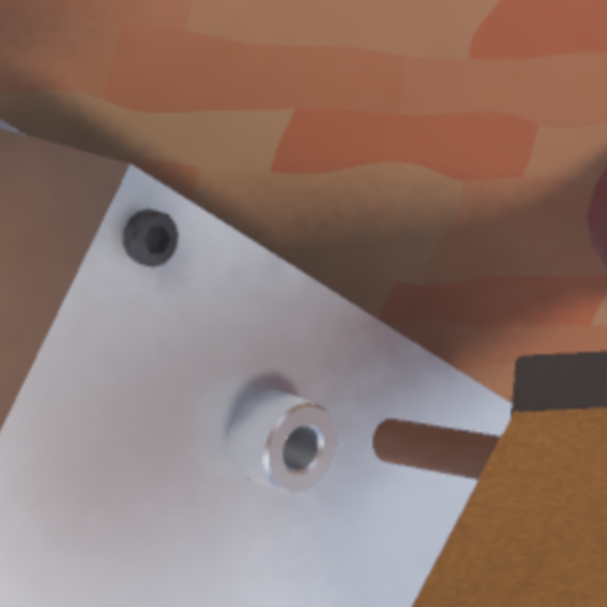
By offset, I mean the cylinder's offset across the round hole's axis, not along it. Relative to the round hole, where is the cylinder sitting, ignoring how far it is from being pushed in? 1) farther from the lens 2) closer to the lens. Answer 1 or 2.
2
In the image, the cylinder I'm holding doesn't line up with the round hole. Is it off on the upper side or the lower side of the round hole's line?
upper
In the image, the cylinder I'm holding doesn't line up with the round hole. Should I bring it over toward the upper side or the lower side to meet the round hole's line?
lower
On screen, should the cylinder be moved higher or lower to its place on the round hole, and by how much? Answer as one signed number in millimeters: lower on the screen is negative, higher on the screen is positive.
-4.1 mm
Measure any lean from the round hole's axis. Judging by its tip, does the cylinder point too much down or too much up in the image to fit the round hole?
down
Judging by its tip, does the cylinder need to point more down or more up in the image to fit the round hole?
up
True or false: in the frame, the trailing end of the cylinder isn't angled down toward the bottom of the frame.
True
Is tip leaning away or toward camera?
away
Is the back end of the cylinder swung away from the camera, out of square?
No
